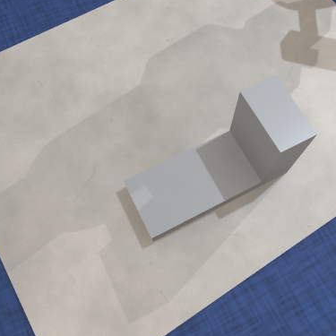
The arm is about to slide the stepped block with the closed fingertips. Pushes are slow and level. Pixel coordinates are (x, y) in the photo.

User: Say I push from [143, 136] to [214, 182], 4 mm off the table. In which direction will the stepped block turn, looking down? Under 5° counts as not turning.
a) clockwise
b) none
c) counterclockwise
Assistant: c
